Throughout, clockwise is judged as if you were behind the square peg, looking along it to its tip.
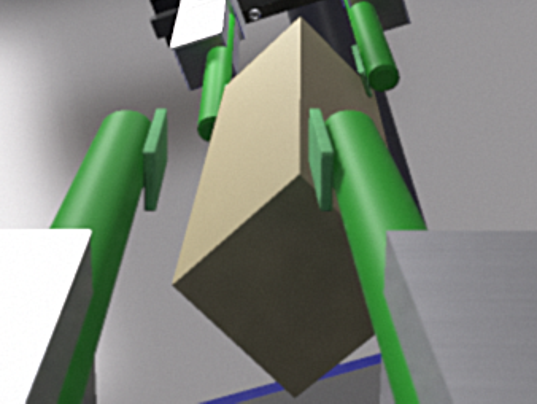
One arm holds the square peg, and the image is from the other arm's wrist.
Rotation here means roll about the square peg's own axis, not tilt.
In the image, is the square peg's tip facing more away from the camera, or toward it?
toward

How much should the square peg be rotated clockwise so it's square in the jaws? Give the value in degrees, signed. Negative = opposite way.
-26
